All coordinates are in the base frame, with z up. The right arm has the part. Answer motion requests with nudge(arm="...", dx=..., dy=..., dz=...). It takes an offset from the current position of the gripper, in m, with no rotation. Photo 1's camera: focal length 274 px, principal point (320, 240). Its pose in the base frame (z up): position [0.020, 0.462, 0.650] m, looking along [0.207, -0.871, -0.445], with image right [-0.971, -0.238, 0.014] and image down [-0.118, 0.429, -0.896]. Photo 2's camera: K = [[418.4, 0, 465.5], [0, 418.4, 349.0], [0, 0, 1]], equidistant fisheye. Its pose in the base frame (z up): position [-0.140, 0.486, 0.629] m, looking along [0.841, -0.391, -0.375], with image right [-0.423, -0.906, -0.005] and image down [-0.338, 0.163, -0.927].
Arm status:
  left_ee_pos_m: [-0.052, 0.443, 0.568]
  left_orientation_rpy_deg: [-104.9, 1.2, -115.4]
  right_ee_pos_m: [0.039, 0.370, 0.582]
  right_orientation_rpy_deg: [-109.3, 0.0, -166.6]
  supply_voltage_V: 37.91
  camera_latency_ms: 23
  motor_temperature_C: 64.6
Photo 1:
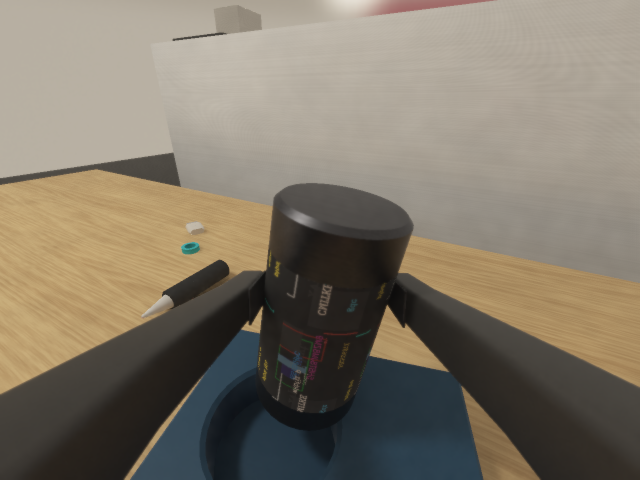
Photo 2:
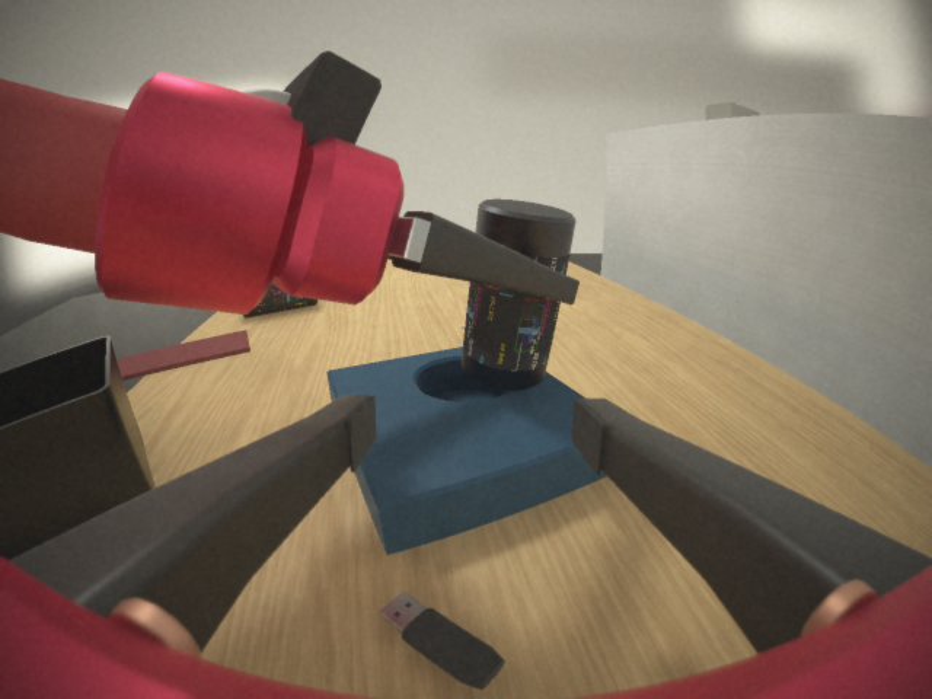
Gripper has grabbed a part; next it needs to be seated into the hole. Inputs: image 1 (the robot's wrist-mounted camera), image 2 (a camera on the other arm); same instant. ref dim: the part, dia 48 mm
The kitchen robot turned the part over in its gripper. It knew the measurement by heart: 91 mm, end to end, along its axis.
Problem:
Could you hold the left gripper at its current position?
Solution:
nudge(arm="left", dx=0.000, dy=0.000, dz=0.000)
